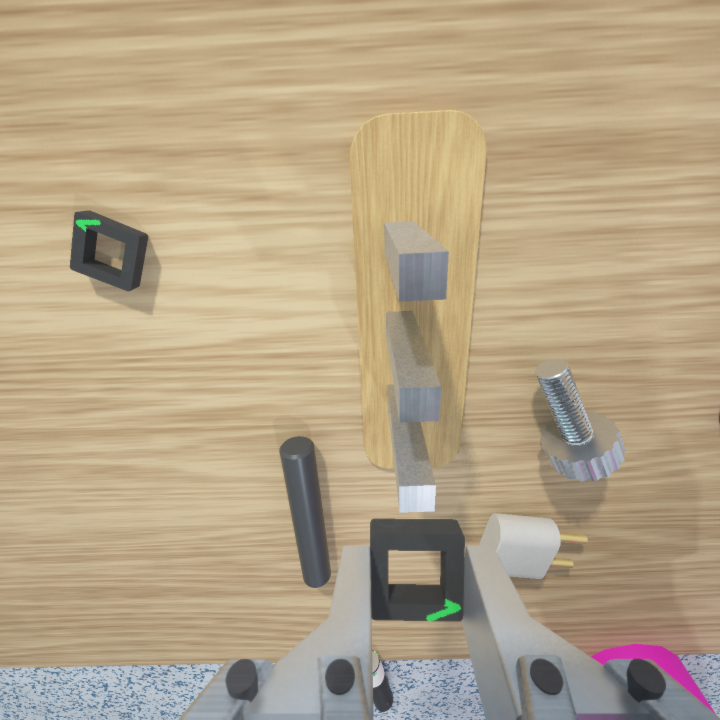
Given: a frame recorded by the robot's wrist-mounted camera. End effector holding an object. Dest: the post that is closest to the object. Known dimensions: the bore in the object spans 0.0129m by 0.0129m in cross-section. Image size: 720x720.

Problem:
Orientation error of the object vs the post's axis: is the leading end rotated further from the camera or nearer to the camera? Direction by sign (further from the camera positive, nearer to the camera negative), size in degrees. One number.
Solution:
20
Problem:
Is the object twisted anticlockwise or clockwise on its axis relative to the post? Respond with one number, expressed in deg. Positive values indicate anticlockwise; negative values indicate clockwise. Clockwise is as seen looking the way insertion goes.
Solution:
-2
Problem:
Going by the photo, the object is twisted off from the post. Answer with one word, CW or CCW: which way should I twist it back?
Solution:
CCW
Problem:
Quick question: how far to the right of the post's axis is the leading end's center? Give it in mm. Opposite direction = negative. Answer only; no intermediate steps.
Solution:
-3.3
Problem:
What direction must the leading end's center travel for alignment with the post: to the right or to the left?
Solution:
Right
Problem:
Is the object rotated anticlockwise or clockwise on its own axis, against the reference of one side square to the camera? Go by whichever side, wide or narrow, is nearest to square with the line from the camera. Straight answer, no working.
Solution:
Clockwise
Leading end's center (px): (413, 559)
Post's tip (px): (417, 499)
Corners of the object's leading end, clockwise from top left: (370, 517), (458, 518), (456, 600), (370, 598)
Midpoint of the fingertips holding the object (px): (416, 578)
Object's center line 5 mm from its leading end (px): (416, 573)
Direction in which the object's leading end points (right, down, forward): [0.03, -0.10, 0.99]
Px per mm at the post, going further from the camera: 2.5
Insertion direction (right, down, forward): [0.00, -0.44, 0.90]
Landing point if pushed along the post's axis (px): (405, 498)
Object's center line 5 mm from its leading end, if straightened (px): (416, 579)
